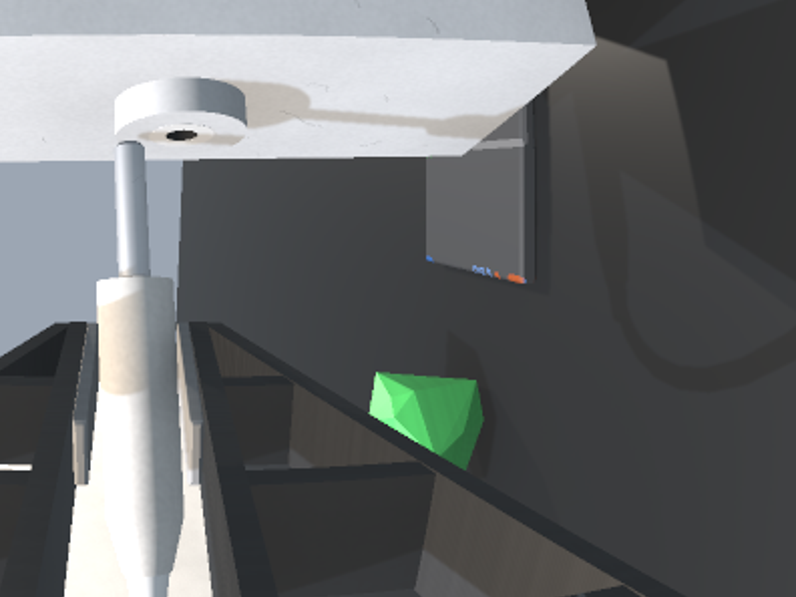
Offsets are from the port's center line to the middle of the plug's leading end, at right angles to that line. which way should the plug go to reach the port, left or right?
right

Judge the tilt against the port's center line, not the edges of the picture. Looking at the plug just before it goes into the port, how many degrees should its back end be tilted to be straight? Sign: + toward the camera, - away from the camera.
+3°

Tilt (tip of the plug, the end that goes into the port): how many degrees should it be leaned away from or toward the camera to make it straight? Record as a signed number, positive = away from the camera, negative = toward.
3°

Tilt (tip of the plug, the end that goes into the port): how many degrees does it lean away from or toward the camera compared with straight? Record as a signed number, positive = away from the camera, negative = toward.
-3°
